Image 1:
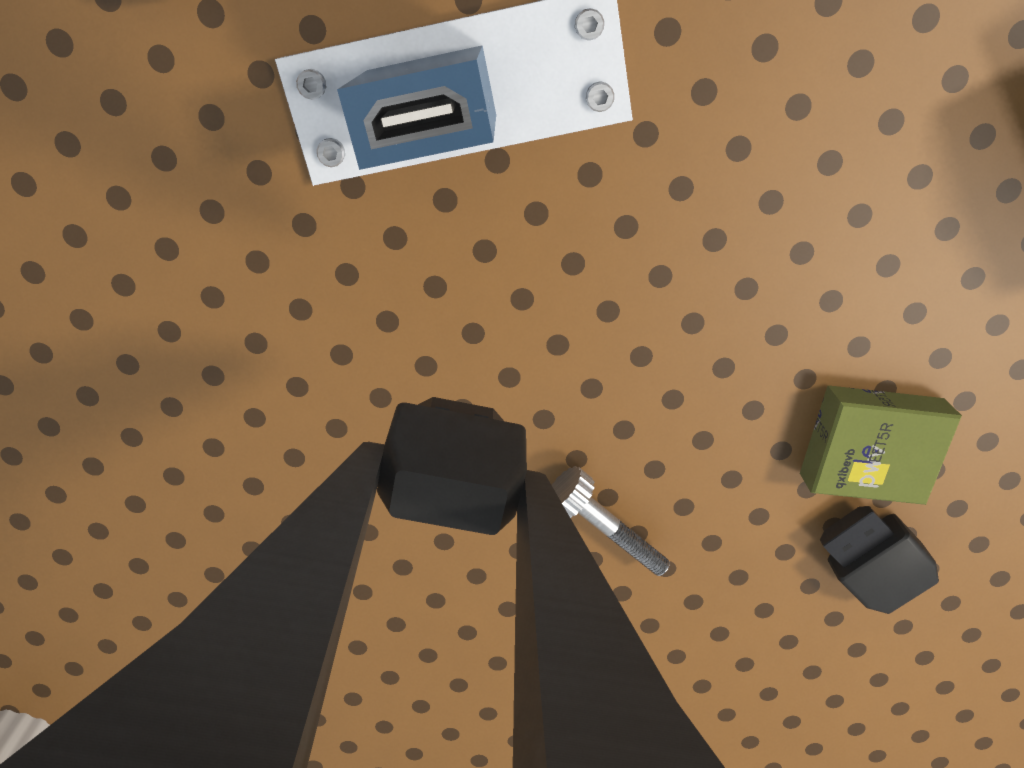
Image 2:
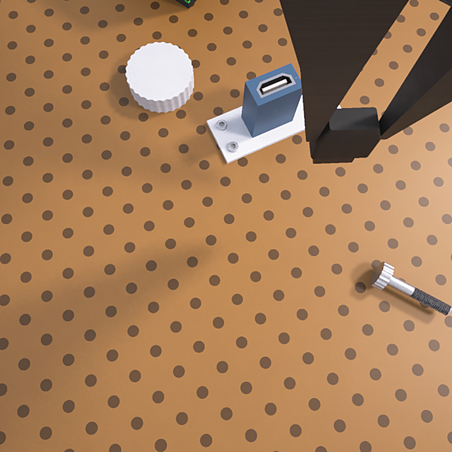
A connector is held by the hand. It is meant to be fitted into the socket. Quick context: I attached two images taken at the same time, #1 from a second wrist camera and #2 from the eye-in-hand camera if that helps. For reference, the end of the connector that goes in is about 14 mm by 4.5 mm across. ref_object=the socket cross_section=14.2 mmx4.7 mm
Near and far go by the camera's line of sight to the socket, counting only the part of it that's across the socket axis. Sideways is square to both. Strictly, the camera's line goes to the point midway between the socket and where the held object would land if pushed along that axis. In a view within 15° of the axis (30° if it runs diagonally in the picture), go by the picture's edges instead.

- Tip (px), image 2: (331, 157)

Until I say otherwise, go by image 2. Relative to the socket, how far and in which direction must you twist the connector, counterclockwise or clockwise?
Twist it 23.1° counterclockwise.

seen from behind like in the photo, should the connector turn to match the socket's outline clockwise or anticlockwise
anticlockwise
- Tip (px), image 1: (460, 414)

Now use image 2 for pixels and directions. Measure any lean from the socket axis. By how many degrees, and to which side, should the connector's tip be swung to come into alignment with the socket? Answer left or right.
1.6 degrees, left

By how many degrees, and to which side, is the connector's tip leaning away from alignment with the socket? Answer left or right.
1.6 degrees, right
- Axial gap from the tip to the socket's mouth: 17 mm
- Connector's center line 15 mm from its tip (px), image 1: (454, 459)
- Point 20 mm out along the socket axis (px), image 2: (281, 53)

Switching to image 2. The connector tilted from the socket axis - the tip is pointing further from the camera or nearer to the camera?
Nearer

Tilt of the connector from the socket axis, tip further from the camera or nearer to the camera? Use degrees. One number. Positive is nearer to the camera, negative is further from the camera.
1.5
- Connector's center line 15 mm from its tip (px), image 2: (342, 137)
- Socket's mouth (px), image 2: (274, 84)
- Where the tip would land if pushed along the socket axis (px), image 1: (465, 369)

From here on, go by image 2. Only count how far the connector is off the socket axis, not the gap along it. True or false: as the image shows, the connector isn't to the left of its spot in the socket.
True

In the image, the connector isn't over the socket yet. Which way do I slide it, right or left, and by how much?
Left, 31 mm
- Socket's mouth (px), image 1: (416, 116)
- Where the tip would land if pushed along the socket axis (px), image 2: (320, 175)

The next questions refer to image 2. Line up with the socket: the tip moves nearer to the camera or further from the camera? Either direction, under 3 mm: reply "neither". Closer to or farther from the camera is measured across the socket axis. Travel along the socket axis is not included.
Further

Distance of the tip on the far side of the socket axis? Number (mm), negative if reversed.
-32
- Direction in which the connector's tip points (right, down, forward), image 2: [0.00, 0.28, 0.96]
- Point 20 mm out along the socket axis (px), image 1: (401, 138)

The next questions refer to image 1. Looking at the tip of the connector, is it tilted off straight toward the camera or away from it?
Away

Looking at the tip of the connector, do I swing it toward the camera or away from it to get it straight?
Toward
